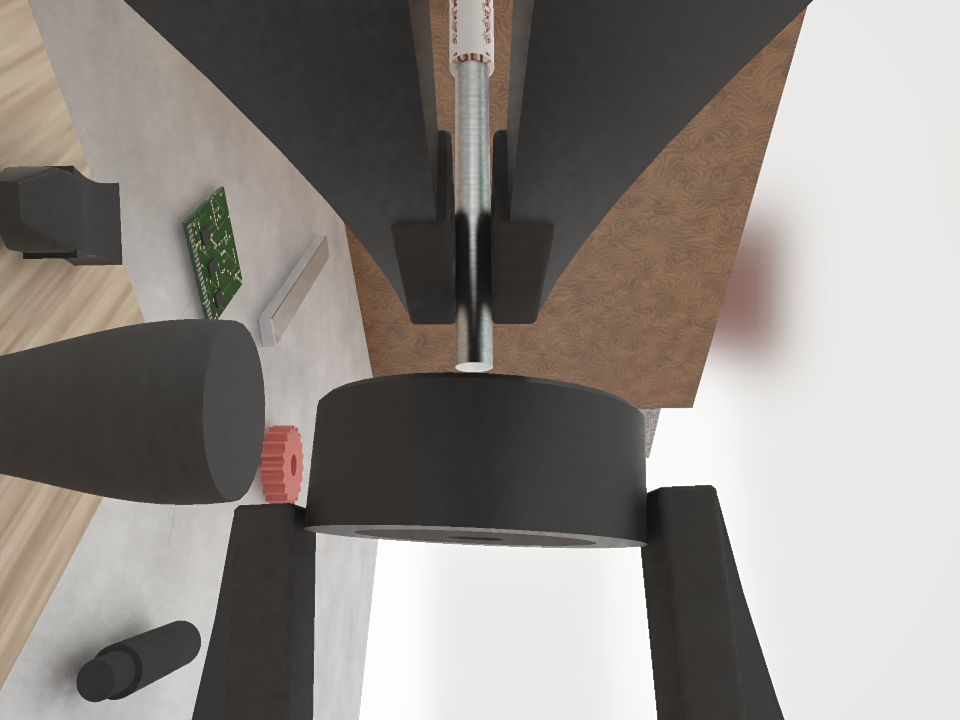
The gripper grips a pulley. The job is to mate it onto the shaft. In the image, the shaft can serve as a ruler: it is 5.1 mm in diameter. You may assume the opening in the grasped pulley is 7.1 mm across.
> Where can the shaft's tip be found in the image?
x=474, y=367

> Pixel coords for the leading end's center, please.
x=481, y=413

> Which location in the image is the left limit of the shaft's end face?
x=455, y=367

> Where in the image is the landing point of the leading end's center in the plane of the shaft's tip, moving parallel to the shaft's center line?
x=480, y=365

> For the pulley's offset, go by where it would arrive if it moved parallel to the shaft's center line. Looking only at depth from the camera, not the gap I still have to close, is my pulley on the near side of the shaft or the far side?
It's on the near side.

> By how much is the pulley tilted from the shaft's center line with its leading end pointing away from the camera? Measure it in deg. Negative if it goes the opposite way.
0.7

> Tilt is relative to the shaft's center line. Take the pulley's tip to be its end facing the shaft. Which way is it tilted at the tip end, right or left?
right

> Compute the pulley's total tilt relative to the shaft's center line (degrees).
3.2
